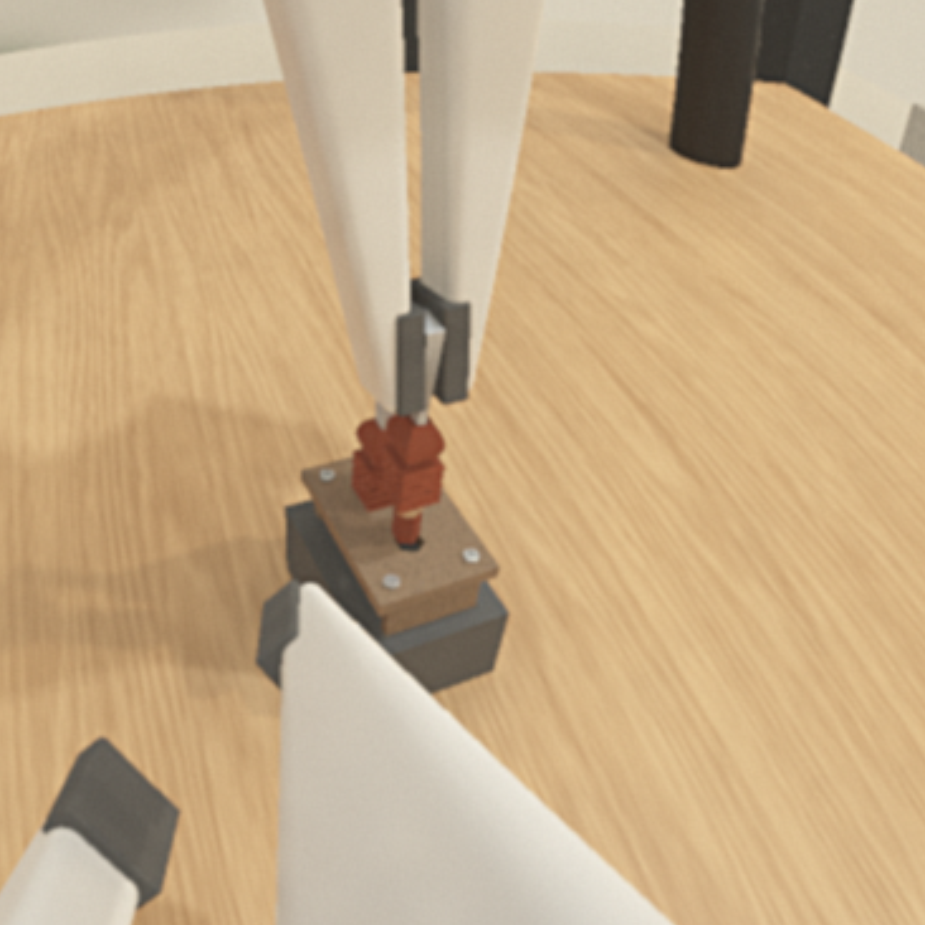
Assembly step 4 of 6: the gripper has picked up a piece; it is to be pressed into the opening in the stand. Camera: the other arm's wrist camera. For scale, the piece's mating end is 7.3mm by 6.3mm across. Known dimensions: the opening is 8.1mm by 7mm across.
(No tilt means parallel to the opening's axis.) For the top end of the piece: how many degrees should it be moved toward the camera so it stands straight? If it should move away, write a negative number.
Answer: -3.0°

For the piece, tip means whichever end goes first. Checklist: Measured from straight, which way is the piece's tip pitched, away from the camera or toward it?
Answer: The tip is pitched 3.0° away from the camera.

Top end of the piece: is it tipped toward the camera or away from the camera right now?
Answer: toward

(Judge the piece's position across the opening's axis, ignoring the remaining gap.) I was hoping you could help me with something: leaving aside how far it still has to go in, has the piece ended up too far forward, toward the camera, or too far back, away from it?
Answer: back

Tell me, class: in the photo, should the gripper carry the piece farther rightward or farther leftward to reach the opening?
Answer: It should carry it farther rightward.
